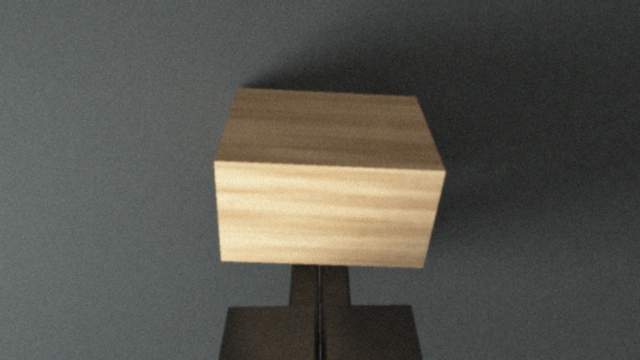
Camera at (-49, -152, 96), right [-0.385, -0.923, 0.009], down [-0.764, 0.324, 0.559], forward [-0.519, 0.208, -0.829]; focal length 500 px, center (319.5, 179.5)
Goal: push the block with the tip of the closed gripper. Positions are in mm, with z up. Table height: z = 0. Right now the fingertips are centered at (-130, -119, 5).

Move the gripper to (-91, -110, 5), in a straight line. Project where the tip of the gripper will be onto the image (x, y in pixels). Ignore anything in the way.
(211, 150)

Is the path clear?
No.
